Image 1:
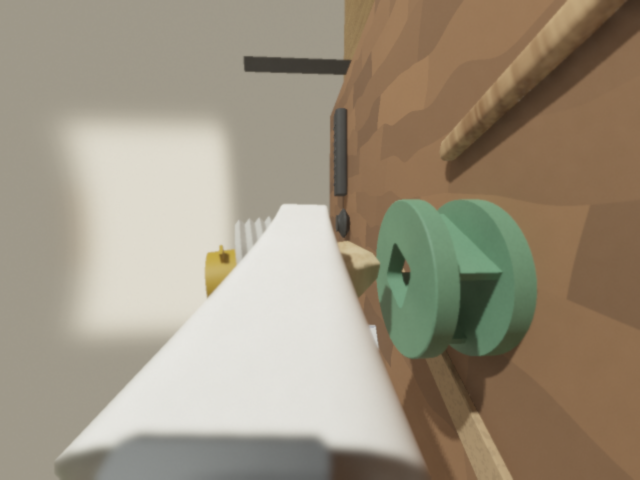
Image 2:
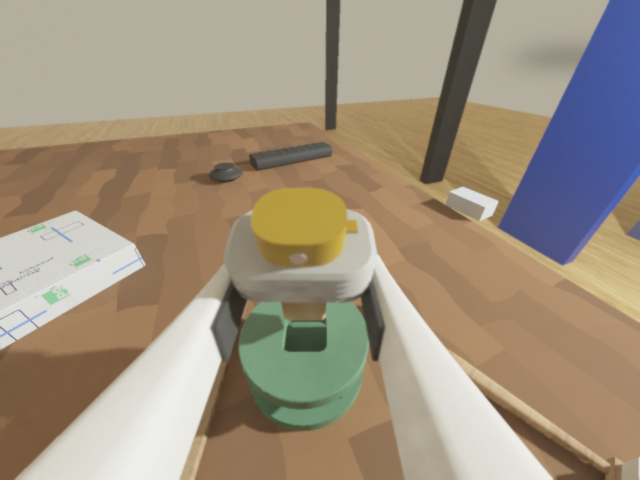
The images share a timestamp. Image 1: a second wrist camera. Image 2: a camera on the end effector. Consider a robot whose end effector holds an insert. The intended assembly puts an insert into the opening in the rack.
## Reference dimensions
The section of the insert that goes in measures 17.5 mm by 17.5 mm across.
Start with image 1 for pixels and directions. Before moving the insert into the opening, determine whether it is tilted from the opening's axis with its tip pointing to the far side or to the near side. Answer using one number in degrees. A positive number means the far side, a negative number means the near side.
10

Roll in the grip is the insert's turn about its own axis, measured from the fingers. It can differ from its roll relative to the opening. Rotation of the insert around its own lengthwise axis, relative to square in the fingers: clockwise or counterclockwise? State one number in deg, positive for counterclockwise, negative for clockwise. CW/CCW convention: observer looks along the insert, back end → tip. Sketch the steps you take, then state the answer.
Across its tip, its midline runs from (372, 273) to (375, 257)
Square in the fingers, that would run from (372, 273) to (375, 257)
So it's rolled about 0°
So: 0

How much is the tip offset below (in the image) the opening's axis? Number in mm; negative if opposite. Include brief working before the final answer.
Tip at (374, 265), opening at (397, 274)
Gap along the axis ≈ 7.9 mm
Pushed straight in, it lands at (393, 265)
Its miss has a component of 9.5 px toward the top of the picture
Scale that way ≈ 2.51 px/mm
Offset = 9.5 / 2.51 = 3.8 mm
So: -3.8

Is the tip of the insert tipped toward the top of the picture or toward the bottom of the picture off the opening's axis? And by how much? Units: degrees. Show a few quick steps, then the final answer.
Tip at (374, 265)
50 mm back along its center line: (247, 285)
If it were straight, that would be at (249, 268)
The difference has a component of 17.3 px toward the bottom of the picture
At about 2.68 px/mm, that's 17.3 / 2.68 = 6.5 mm
Its back end leans asin(6.5 / 50) = 7° that way, so its tip points toward the top of the picture
So: 7 degrees up

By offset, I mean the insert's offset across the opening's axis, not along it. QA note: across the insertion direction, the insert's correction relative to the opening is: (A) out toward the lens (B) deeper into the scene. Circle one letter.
A
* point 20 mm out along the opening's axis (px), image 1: (346, 275)
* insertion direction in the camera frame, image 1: [1.00, -0.01, 0.07]
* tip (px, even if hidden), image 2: (305, 310)
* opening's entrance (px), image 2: (305, 331)
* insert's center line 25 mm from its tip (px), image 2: (304, 282)
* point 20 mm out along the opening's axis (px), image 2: (303, 303)
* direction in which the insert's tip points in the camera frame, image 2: [-0.01, 0.66, 0.75]
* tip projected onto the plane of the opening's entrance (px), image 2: (306, 321)
